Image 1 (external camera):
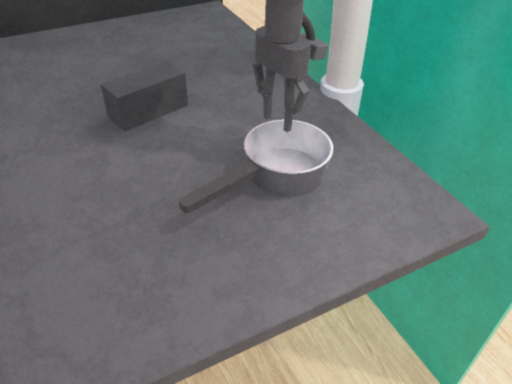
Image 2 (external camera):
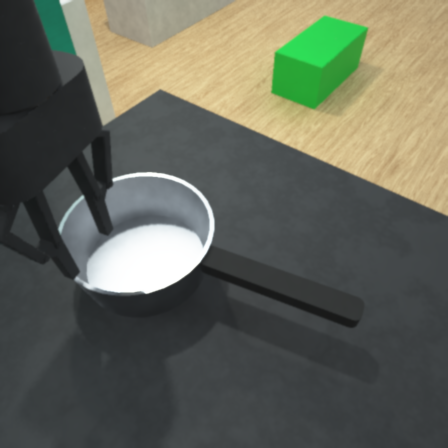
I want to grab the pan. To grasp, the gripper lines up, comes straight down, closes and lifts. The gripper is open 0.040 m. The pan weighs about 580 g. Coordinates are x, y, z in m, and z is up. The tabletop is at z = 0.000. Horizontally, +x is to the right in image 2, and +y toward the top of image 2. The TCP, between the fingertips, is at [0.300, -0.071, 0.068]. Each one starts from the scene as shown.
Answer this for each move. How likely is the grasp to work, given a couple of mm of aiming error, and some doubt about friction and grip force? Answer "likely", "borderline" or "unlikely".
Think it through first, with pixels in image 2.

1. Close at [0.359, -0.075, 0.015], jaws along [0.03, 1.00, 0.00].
Open fingertips: [163, 305] and [168, 269]
Their height above the table: 0.015 m
Way in: a finger hits the pan at [148, 290].
Answer: unlikely

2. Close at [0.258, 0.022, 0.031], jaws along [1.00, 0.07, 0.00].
Open fingertips: [61, 201] and [98, 199]
Their height above the table: 0.031 m
Way in: a finger hits the pan at [99, 185].
Answer: unlikely
